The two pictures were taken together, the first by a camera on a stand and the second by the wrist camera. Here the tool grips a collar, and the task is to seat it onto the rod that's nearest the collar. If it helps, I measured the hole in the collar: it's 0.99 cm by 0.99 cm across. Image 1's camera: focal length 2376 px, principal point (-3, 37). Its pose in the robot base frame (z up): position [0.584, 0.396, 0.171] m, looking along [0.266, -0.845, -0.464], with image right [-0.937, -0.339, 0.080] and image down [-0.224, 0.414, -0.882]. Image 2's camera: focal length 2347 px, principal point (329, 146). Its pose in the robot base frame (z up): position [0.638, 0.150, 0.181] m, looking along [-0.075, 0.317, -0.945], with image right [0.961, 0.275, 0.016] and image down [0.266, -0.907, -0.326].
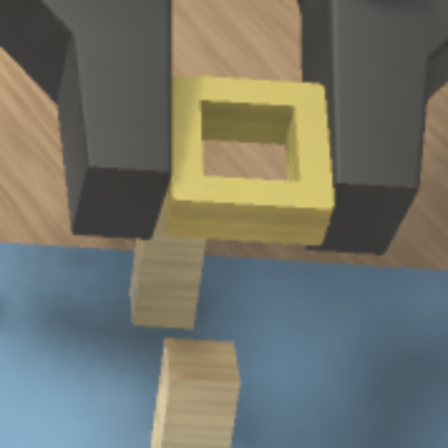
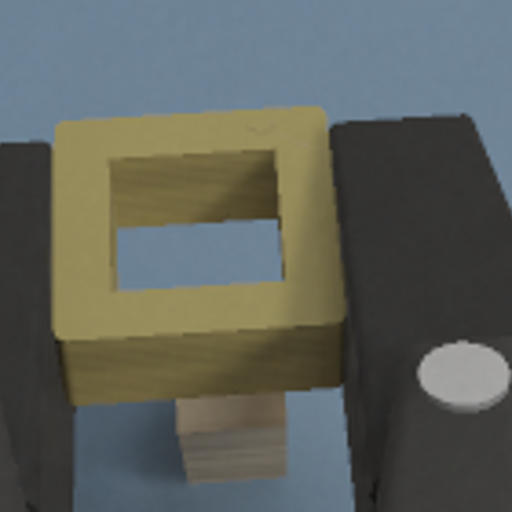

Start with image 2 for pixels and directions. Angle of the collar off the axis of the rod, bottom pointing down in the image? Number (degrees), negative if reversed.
21.7

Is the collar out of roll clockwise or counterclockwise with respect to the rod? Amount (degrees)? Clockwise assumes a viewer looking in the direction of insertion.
0.0 deg

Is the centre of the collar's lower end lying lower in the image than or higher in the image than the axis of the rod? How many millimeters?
0 mm
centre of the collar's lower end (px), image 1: (240, 179)
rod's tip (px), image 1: (202, 360)
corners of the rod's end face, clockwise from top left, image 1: (165, 337), (233, 342), (240, 382), (170, 378)
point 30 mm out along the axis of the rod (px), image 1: (237, 122)
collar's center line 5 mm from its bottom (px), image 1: (247, 150)
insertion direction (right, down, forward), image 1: [-0.08, 0.88, 0.46]
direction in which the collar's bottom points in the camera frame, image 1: [-0.07, 0.65, 0.76]
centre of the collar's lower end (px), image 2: (200, 287)
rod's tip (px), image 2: (229, 376)
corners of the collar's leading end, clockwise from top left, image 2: (64, 191), (326, 175), (347, 390), (64, 409)
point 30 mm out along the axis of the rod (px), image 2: (217, 254)
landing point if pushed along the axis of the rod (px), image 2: (212, 377)
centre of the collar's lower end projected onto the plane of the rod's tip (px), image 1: (213, 360)
